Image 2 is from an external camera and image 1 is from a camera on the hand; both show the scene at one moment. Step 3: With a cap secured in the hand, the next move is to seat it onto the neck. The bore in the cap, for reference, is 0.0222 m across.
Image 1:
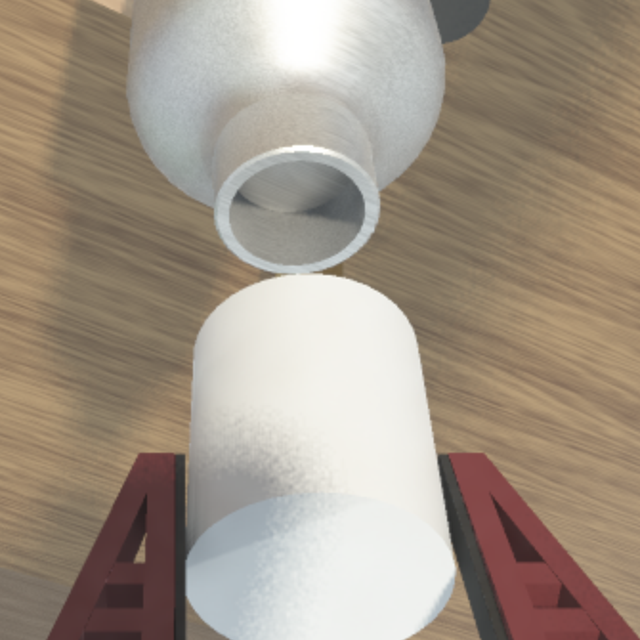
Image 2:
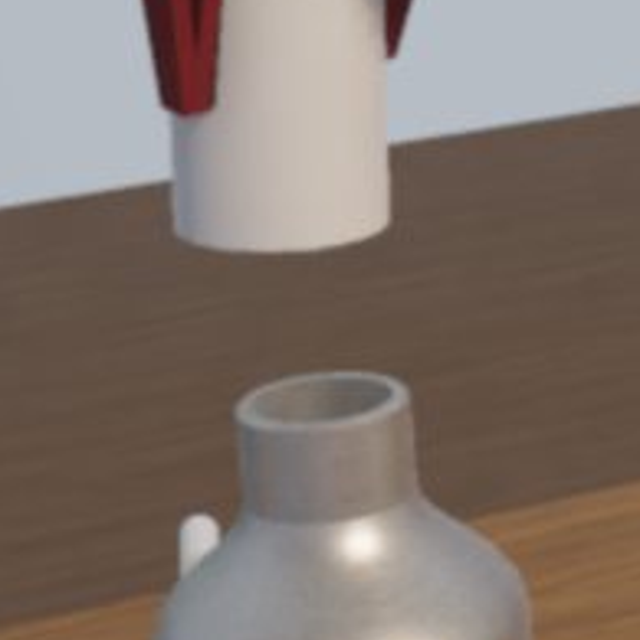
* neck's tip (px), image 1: (296,215)
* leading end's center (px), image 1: (304,358)
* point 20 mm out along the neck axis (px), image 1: (307,323)
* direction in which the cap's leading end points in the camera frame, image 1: [0.04, -0.63, 0.77]
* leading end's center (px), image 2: (281,224)
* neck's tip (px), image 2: (321,398)
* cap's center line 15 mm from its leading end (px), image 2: (277,106)
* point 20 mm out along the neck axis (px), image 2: (306,241)
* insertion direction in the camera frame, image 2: [0.09, 0.99, 0.12]
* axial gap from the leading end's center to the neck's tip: 22 mm
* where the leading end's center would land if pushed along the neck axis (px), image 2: (298,393)
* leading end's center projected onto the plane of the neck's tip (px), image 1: (294,239)
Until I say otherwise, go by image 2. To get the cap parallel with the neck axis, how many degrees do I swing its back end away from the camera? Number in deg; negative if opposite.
1
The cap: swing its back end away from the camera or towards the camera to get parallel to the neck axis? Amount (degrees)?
1 deg away
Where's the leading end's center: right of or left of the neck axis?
left
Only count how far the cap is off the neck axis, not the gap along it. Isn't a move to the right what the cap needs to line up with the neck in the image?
Yes
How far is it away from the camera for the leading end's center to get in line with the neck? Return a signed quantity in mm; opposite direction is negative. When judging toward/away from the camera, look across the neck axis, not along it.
-3
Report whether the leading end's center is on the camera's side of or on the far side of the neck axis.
far side
